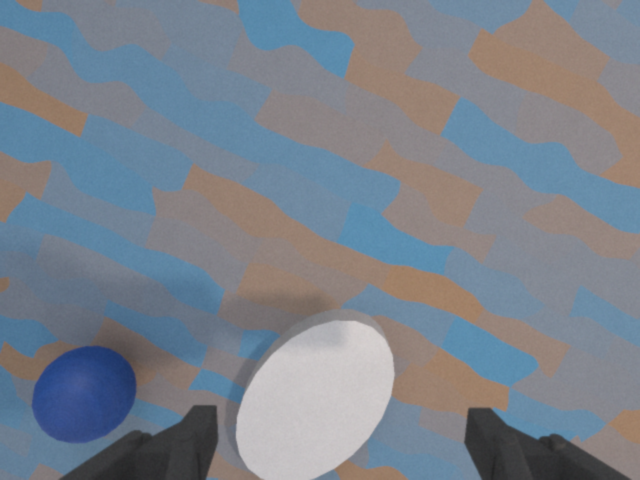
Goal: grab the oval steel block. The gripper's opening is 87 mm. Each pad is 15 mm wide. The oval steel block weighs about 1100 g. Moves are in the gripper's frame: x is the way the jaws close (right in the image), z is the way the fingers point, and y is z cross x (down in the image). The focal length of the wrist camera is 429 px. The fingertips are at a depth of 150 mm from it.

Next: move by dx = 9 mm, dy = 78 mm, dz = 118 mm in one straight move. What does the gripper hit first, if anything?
The oval steel block
